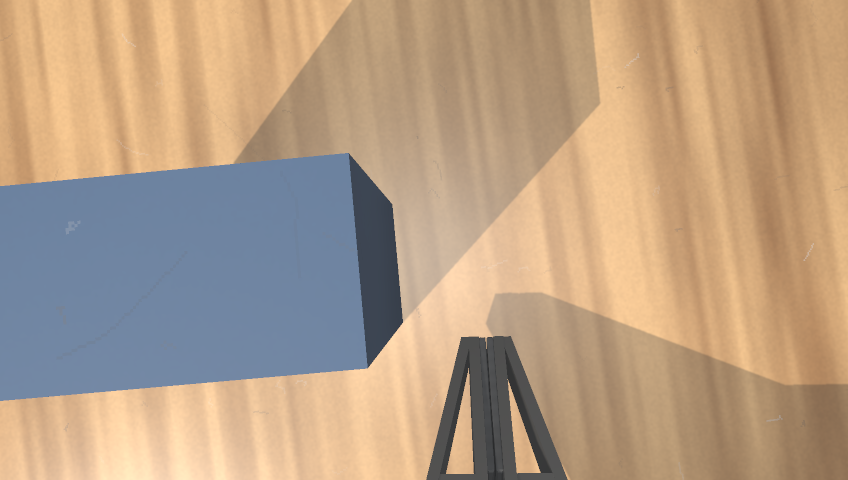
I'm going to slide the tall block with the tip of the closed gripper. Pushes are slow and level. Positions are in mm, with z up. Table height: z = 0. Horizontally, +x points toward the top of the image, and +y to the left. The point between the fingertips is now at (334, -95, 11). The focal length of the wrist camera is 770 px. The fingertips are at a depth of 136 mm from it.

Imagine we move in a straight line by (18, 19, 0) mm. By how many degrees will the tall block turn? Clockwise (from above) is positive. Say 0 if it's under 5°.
-12
